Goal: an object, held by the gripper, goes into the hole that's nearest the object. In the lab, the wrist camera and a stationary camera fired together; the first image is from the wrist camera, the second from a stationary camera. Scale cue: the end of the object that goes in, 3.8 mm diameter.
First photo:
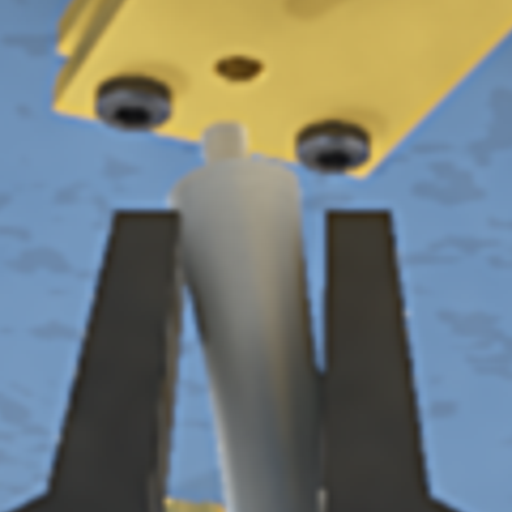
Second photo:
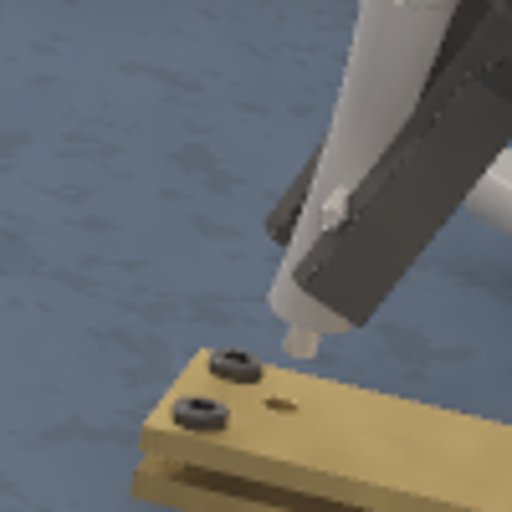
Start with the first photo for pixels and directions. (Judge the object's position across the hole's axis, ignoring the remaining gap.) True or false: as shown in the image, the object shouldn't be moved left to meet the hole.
True

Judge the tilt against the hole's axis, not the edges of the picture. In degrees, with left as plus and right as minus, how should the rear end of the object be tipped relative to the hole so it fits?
+9°

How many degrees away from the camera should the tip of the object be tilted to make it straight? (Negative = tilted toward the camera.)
-4°

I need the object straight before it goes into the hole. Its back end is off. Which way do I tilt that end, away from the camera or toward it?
Away from the camera.

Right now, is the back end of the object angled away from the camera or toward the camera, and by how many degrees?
Toward the camera, 4 degrees

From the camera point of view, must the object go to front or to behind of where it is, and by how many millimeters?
To behind, 1.0 mm
